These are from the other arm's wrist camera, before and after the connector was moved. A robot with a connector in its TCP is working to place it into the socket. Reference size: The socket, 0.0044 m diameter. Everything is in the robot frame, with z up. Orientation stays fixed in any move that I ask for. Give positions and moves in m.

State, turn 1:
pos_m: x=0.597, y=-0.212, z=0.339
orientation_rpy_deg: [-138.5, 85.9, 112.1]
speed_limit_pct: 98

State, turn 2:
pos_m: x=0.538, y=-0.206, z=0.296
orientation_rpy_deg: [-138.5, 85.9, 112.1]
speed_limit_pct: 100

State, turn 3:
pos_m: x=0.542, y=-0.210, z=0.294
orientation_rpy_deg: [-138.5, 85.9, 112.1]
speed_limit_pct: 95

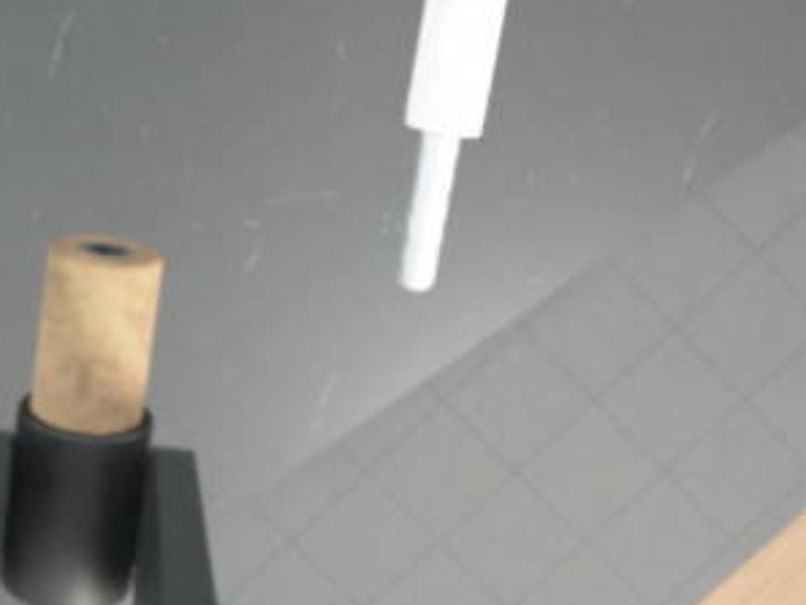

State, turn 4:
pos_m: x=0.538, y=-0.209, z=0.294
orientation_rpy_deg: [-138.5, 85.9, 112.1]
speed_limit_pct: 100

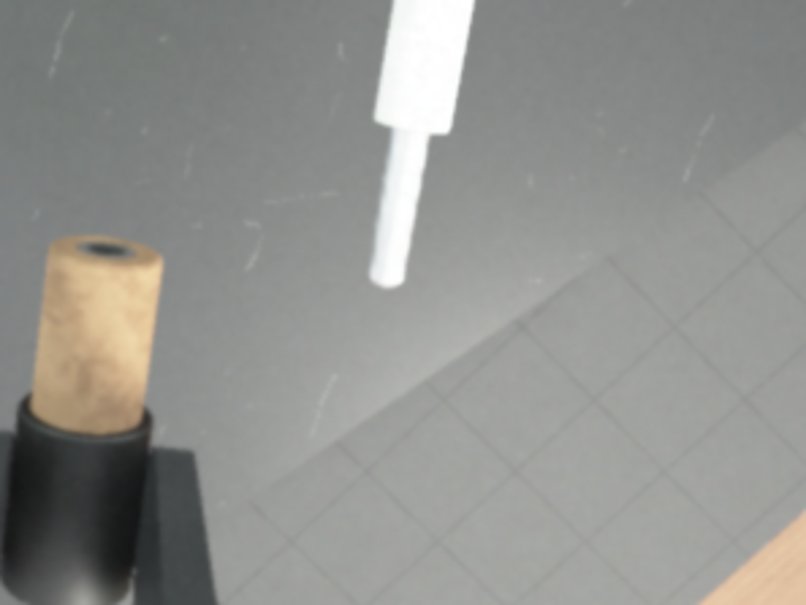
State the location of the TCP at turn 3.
x=0.542, y=-0.210, z=0.294
